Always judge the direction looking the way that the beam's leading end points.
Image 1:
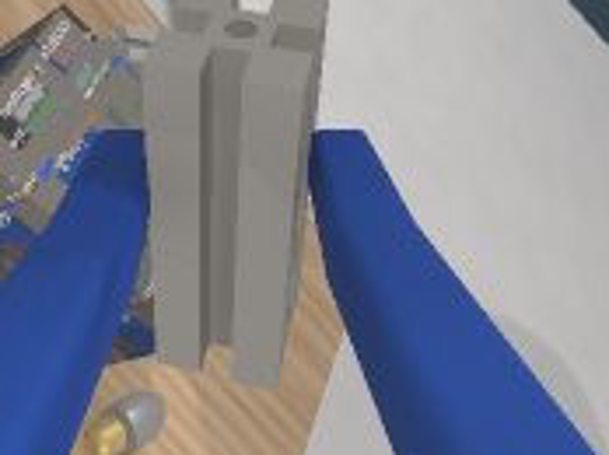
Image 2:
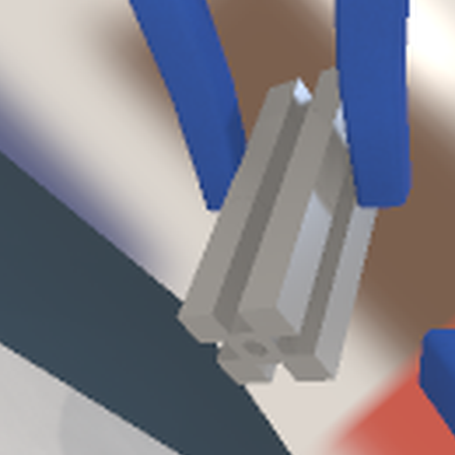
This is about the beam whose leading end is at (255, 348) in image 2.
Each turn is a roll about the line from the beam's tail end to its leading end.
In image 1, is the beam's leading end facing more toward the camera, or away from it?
Away
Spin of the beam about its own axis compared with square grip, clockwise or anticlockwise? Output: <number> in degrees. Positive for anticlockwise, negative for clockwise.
-14.2
